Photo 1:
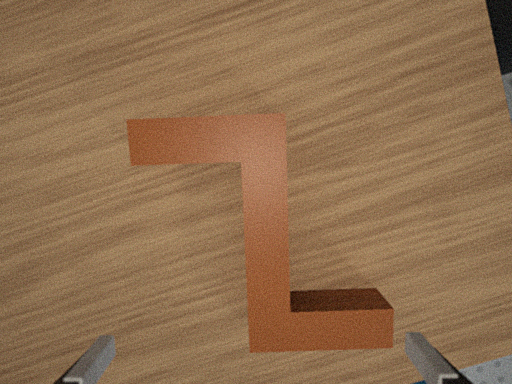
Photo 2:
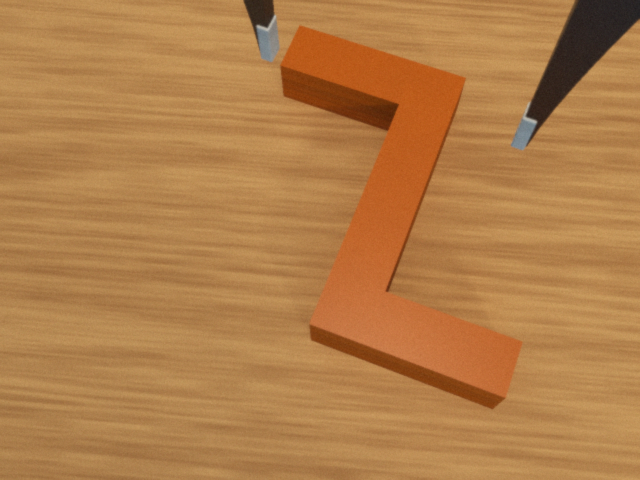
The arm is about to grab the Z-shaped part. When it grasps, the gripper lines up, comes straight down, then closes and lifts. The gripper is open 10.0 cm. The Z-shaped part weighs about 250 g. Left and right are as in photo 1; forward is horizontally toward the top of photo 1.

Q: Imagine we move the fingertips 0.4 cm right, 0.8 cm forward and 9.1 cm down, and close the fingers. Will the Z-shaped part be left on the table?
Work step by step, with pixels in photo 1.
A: Open fingertips: (184, 243) and (344, 241)
Their height above the table: 4.1 cm
Way in: clear.
Between the pads: nothing. They close 0.8 cm short of it.
Answer: Yes.
